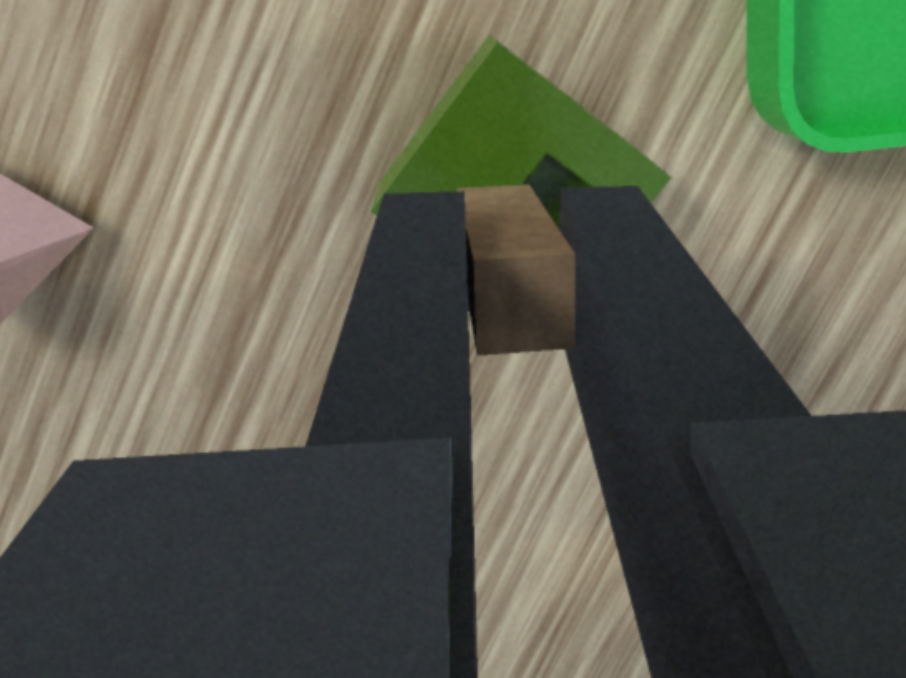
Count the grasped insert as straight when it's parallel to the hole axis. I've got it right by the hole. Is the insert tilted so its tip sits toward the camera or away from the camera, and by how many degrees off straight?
Tip away from the camera, 2°
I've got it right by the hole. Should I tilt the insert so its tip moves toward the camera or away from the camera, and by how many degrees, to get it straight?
Tip toward the camera, 2°
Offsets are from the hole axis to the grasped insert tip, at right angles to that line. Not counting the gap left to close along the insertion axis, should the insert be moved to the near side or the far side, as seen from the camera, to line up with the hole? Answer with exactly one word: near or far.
far
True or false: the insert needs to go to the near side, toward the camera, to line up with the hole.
False
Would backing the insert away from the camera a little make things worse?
No
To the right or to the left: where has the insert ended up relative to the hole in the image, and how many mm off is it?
To the left, 9.7 mm
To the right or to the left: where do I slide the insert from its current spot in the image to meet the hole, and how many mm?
To the right, 9.7 mm
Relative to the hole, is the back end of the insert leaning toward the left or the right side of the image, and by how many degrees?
Toward the right side, 2 degrees
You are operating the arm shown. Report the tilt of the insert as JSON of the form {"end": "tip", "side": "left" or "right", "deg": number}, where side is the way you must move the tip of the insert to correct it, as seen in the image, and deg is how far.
{"end": "tip", "side": "right", "deg": 2}
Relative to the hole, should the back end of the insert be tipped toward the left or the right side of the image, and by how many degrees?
Toward the left side, 2 degrees
